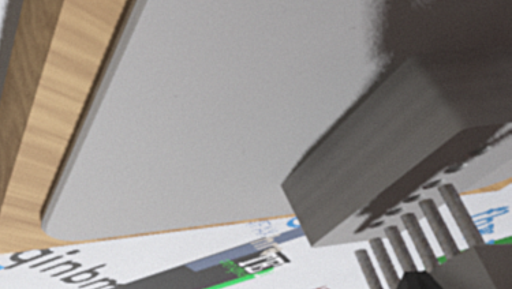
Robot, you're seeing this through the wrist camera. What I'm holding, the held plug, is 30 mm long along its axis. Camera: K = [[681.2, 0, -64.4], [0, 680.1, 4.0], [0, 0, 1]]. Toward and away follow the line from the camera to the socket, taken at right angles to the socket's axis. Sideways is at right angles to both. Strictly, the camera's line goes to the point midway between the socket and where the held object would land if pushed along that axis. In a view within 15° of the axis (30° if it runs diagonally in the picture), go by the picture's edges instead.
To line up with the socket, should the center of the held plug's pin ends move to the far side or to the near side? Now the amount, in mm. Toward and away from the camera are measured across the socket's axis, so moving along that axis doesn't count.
Near side, 2 mm
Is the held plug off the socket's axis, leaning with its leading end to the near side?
No
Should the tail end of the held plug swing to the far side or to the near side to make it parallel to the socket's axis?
Far side
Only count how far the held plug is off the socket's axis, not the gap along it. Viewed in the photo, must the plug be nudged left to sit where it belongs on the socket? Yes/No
No
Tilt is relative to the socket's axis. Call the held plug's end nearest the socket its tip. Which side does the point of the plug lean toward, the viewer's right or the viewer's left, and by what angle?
The viewer's right, 5°
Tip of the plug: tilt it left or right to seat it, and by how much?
Left by 5°
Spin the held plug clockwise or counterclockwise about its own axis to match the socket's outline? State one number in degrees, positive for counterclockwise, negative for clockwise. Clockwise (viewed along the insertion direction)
-3
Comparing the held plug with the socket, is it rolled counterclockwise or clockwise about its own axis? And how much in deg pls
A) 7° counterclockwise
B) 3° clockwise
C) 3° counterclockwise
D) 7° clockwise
C
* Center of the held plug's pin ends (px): [398, 221]
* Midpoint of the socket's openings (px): [423, 191]
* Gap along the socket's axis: 2 mm
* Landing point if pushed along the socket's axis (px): [390, 207]
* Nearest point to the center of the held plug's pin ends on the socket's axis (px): [432, 206]
